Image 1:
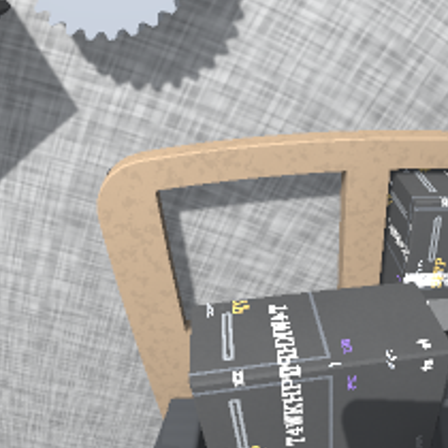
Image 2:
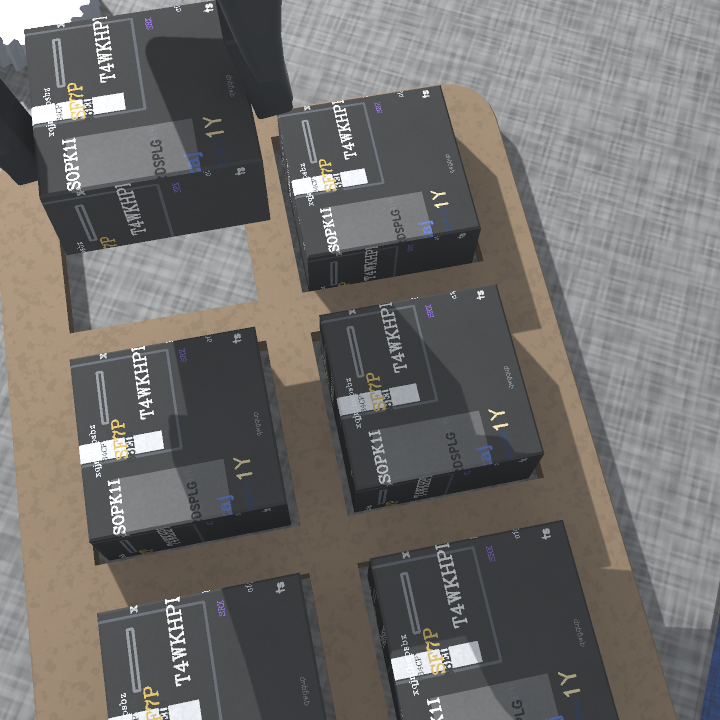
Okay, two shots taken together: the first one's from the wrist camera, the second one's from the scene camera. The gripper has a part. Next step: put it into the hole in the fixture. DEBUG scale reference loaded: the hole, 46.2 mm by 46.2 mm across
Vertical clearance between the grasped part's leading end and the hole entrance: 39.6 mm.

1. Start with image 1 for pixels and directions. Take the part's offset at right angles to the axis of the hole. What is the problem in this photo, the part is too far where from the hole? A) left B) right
B
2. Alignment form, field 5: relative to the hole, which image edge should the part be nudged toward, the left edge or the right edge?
Left edge
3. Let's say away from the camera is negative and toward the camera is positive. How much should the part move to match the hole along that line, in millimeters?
+5.0 mm
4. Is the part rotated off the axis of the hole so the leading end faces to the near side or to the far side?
far side
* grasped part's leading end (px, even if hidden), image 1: (308, 373)
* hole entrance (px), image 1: (257, 257)
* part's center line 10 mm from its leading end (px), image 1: (316, 408)
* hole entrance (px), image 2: (152, 234)
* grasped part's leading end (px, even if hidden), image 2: (157, 157)
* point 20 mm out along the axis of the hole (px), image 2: (138, 193)
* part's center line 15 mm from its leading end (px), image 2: (144, 111)
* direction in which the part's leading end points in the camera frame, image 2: [-0.01, 0.43, 0.90]
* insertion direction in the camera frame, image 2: [-0.02, 0.37, 0.93]
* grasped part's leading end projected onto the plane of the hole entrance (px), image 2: (183, 245)
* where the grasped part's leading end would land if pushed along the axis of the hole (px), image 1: (284, 268)
